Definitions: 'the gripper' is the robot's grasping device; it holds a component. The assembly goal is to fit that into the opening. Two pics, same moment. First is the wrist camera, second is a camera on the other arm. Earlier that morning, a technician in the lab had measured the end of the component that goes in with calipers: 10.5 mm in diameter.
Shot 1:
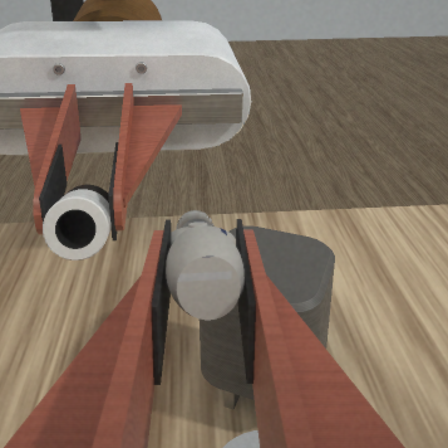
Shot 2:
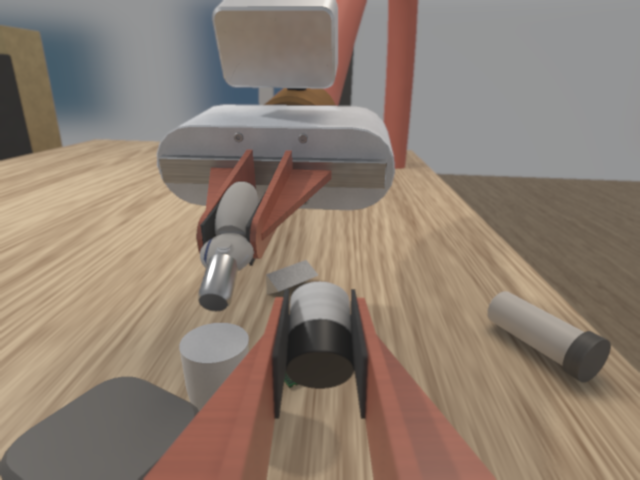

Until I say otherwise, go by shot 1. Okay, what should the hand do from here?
Tilt the component's rear end 3° toward the bottom of the picture, pivoting on its tip. Shift the component 32.9 mm to the left. Then push it straight in.
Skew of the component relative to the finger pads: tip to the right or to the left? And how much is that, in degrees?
left, 3°
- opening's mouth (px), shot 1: [75, 229]
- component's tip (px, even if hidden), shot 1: [194, 228]
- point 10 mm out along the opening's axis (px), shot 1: [69, 238]
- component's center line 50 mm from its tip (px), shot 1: [206, 277]
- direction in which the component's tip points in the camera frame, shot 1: [-0.09, -0.02, 1.00]
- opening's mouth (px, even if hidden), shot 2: [319, 301]
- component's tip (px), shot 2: [213, 302]
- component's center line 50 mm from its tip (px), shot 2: [240, 202]
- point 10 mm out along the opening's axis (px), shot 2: [319, 277]
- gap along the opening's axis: 0.4 mm
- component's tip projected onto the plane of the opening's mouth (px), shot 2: [213, 303]
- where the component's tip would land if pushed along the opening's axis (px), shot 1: [194, 227]
